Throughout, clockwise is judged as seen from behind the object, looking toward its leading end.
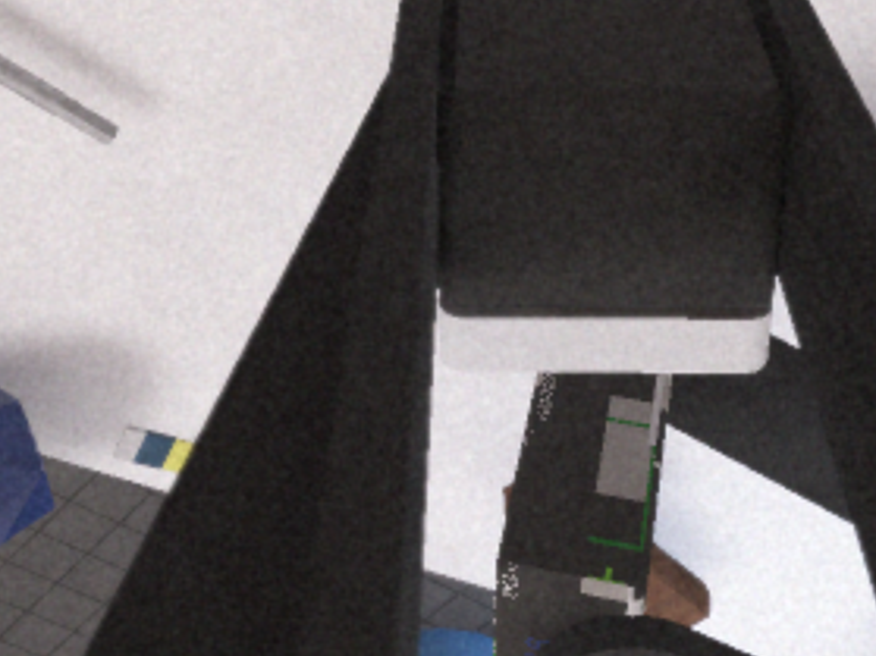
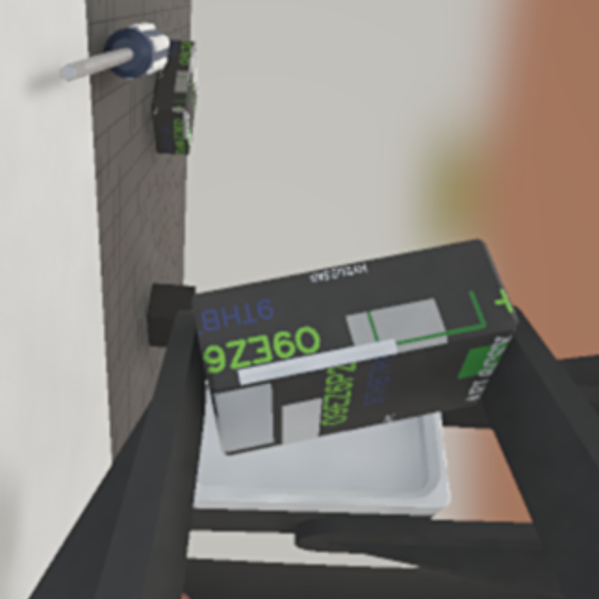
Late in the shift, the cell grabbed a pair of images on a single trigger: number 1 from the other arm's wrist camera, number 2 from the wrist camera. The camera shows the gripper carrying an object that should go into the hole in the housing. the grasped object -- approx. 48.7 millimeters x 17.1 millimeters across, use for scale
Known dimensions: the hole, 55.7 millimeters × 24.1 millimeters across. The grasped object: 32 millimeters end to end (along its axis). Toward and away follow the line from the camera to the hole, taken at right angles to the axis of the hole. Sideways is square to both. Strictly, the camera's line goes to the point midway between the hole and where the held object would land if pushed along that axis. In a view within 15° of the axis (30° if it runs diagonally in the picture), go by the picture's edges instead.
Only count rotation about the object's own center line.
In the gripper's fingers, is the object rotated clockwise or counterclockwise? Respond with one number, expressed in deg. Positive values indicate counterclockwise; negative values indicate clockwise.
12
